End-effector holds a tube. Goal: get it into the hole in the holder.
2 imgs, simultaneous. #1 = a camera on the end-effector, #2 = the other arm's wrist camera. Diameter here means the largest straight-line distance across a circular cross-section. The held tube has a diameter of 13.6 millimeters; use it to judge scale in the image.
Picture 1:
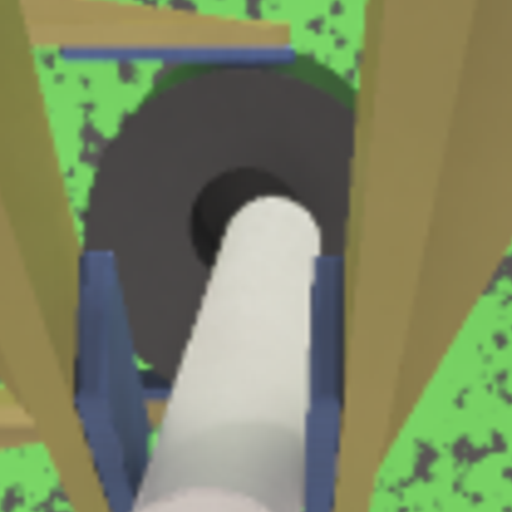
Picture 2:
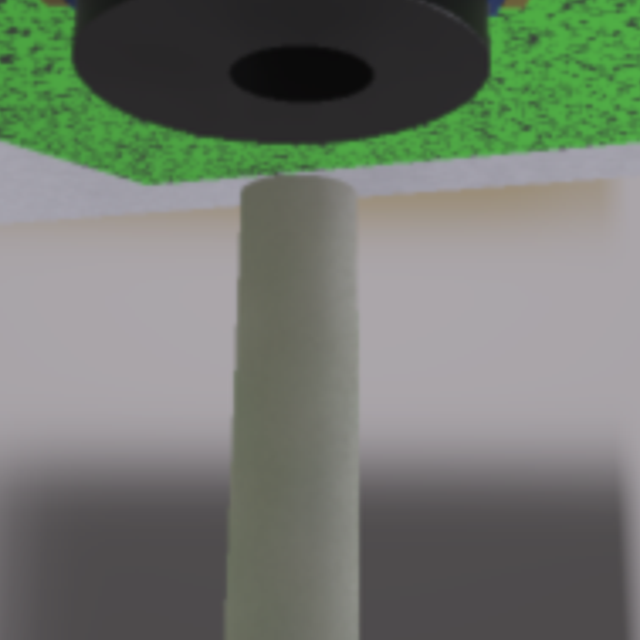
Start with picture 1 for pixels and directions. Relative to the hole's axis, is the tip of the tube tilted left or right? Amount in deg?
1° right
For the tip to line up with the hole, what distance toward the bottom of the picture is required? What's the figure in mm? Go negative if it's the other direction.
-0.3
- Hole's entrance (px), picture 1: (246, 227)
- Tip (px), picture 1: (272, 247)
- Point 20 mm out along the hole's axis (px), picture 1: (242, 254)
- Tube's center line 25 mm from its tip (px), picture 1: (265, 285)
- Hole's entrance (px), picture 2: (301, 75)
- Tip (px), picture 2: (299, 193)
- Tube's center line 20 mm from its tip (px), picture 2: (296, 365)
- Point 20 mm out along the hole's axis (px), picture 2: (299, 239)
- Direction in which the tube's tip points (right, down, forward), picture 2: [0.01, -0.92, 0.38]
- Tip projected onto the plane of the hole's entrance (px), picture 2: (300, 89)
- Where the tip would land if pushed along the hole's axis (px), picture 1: (274, 229)
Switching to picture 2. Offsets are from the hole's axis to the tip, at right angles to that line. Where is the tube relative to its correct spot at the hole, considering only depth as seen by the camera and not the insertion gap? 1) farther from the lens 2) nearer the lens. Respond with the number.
1
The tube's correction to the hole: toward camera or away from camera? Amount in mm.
Toward camera, 4.1 mm.
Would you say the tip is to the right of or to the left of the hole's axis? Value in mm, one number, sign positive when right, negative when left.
-0.1
